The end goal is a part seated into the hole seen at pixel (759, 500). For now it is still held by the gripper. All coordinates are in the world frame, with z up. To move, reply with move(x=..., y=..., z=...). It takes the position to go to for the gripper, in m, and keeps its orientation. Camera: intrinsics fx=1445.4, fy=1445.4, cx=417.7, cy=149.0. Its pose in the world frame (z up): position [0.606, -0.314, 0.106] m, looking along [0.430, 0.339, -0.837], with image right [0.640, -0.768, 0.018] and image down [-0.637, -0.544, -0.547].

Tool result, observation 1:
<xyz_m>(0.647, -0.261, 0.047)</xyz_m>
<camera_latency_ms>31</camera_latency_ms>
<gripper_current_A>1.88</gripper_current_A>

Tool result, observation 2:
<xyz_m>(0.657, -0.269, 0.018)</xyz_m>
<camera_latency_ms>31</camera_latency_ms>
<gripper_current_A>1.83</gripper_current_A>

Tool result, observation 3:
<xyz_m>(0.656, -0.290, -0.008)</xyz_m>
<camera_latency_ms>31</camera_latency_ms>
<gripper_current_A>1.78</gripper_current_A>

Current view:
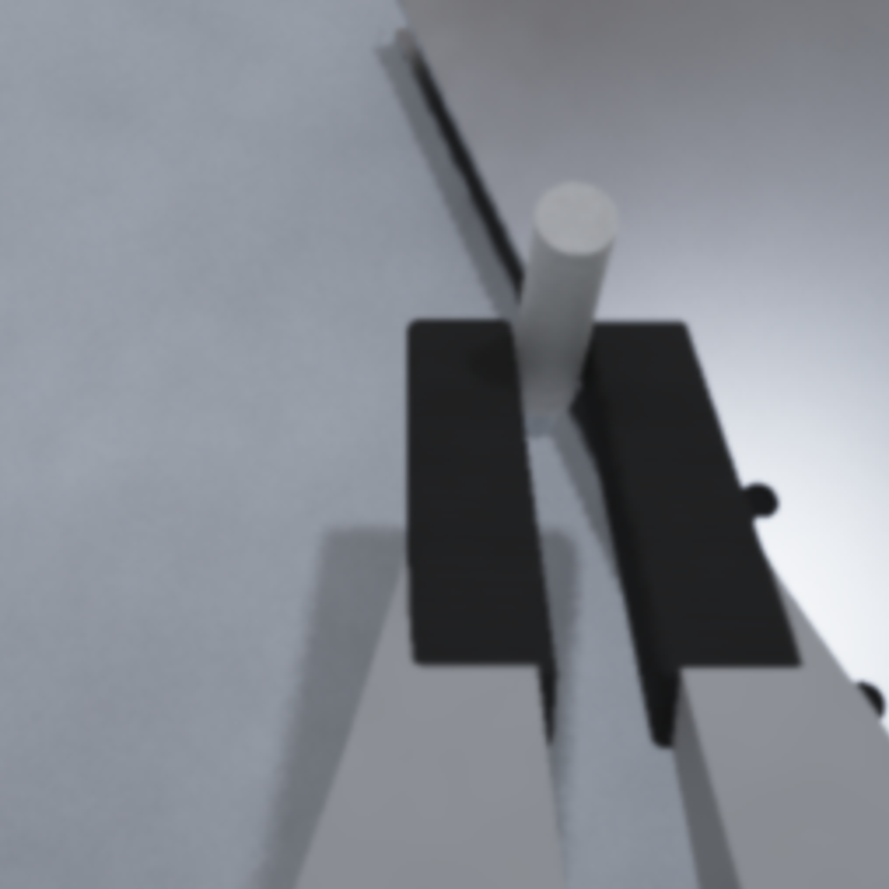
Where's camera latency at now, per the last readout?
31 ms
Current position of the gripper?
(0.656, -0.290, -0.008)
